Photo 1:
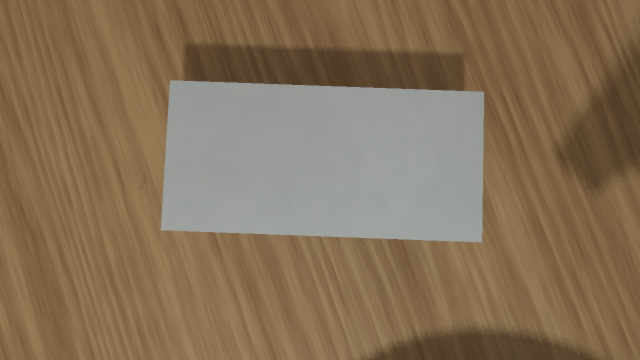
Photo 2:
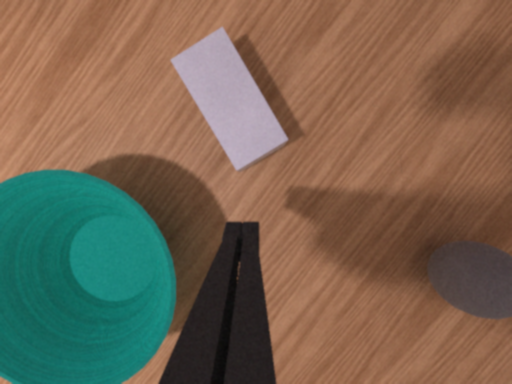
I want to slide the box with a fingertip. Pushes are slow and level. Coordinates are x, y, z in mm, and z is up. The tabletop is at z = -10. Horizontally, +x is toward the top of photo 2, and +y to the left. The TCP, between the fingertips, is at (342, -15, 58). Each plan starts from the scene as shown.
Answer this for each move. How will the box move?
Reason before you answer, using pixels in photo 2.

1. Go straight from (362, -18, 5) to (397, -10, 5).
Center of mass: (232, 106)
Path: (250, 194) to (241, 154)
Looking along the push, its line passes 1 mm left of the center of mass.
That leaves almost no lever to turn it.
Answer: It slides along with almost no turn.

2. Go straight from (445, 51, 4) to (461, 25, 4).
Center of mass: (232, 106)
Path: (170, 98) to (200, 78)
Looking along the push, its line passes 33 mm left of the center of mass.
Pushing on the left turns it clockwise.
Answer: It slides, and turns clockwise by about 20° (seen from above).

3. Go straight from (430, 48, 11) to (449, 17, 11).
Center of mass: (232, 106)
Path: (170, 112) to (207, 88)
Looking along the push, its line passes 20 mm left of the center of mass.
Pushing on the left turns it clockwise.
Answer: It slides, and turns clockwise by about 20° (seen from above).

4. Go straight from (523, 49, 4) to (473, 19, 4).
Center of mass: (232, 106)
Path: (170, 1) to (207, 63)
Looking along the push, its line passes 1 mm left of the center of mass.
That leaves almost no lever to turn it.
Answer: It slides along with almost no turn.

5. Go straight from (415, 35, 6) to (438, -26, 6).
Center of mass: (232, 106)
Path: (188, 132) to (260, 105)
Looking along the push, its line passes 8 mm right of the center of mass.
Pushing on the right turns it counterclockwise.
Answer: It slides, and turns counterclockwise by about 40° (seen from above).

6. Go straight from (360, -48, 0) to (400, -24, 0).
Center of mass: (232, 106)
Path: (284, 197) to (257, 151)
The line of the push goes through the center of mass.
That leaves almost no lever to turn it.
Answer: It slides along with almost no turn.
